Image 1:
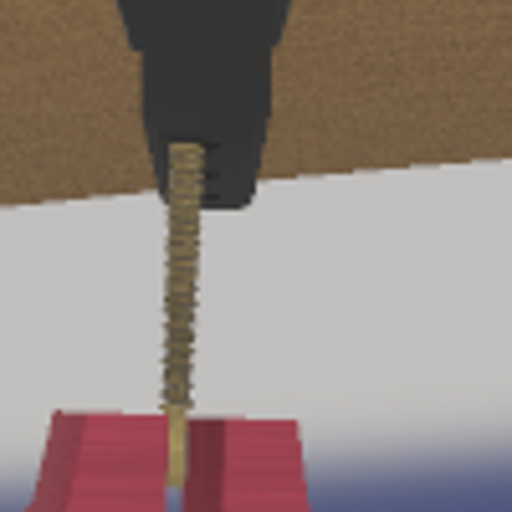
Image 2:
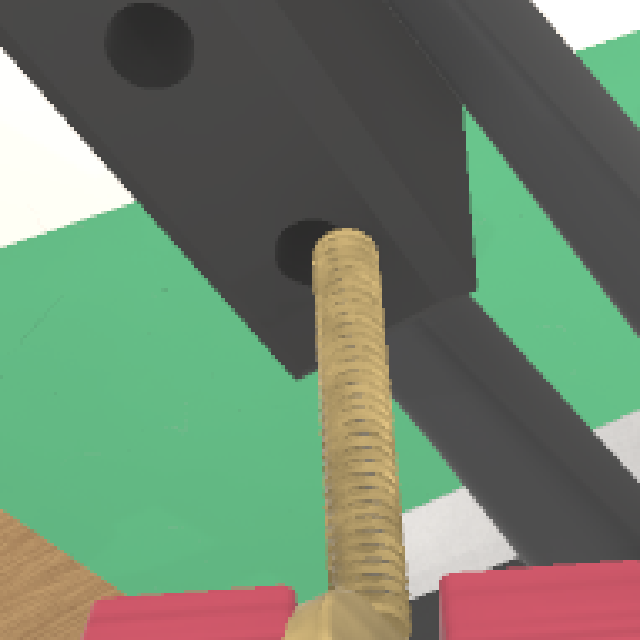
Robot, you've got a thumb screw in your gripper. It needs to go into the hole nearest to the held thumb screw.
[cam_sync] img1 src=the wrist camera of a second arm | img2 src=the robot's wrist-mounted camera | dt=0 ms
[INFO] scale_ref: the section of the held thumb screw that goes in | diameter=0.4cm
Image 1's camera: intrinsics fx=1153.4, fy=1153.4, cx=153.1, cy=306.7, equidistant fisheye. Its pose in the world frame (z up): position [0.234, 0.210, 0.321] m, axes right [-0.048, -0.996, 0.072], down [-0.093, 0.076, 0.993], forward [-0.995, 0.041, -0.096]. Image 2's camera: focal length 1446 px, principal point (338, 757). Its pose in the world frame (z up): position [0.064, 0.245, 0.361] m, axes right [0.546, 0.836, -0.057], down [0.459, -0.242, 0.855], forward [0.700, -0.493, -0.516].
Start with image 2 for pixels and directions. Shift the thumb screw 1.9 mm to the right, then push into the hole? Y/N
No. That move goes the wrong way. Swing the thumb screw's tail end 2 deg to the left, pivoting on its tip. Shift the thumb screw 1.9 mm to the left. Then guide it straight in.
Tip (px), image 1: (186, 146)
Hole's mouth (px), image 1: (201, 146)
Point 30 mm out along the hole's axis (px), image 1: (203, 418)
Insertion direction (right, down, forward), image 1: [0.00, -1.00, 0.09]
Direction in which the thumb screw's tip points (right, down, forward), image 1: [0.04, -0.99, 0.10]
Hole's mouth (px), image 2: (313, 253)
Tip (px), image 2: (345, 254)
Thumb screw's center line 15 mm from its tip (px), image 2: (357, 432)
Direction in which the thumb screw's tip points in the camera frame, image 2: [-0.04, -0.83, 0.56]
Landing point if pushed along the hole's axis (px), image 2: (345, 252)
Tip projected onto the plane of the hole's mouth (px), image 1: (186, 144)
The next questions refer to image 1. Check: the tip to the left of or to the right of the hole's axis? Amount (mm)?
1.6 mm left
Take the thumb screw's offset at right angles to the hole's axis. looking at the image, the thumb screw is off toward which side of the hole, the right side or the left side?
the left side
